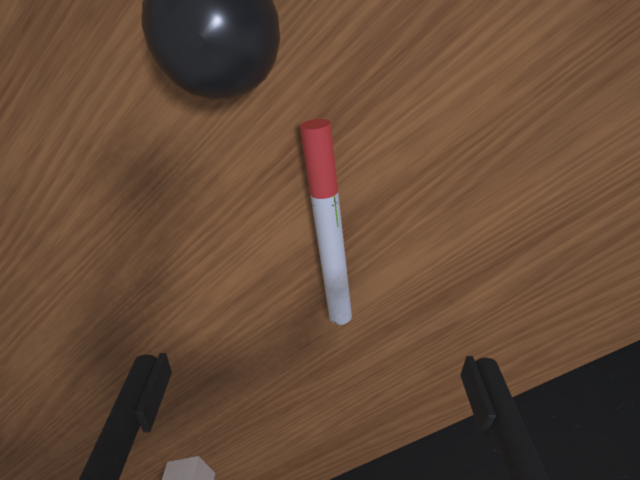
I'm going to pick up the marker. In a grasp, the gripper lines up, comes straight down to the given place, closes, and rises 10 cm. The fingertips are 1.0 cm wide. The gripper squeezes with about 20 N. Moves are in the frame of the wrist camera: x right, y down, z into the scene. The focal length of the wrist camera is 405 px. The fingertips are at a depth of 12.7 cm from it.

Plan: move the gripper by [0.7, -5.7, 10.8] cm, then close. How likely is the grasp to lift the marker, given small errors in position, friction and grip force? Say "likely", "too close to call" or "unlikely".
too close to call
